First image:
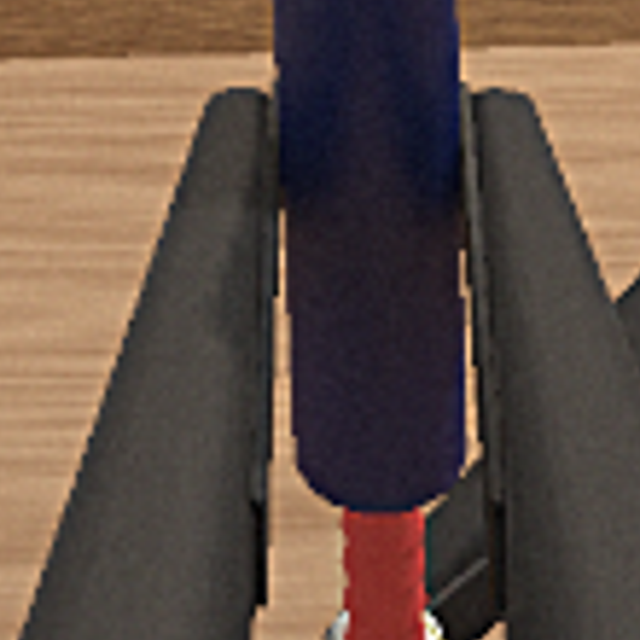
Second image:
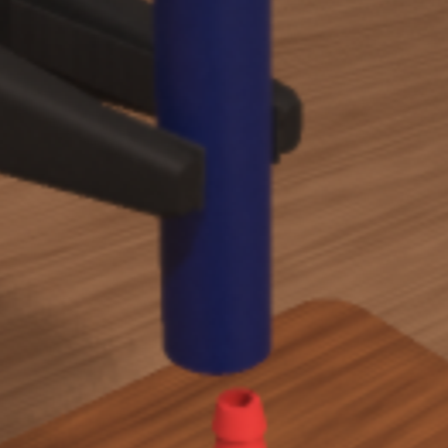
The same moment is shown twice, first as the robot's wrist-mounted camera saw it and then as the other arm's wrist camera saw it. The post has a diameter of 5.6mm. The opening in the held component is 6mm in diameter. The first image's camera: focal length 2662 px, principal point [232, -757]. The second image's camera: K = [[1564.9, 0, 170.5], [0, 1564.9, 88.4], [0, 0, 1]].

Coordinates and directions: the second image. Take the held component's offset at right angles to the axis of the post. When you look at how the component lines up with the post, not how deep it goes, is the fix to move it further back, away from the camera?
No
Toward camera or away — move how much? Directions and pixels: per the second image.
2 mm toward the camera.
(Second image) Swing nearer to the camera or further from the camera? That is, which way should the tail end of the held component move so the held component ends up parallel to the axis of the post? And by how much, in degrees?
0°
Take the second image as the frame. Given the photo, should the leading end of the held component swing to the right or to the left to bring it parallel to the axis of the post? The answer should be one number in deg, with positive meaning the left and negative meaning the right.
-1
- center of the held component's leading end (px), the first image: [380, 452]
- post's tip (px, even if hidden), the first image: [381, 485]
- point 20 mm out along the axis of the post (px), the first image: [375, 235]
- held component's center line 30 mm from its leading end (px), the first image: [366, 52]
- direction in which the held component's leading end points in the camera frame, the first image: [0.04, 0.95, 0.32]
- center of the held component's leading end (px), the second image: [217, 346]
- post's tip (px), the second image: [238, 400]
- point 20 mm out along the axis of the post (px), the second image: [233, 224]
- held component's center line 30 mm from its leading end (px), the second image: [213, 71]
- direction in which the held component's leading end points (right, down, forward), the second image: [0.02, 0.92, 0.39]
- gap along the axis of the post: 5 mm
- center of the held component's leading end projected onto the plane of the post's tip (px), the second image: [218, 391]
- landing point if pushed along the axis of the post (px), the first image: [381, 516]
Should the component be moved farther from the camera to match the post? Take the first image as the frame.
Yes
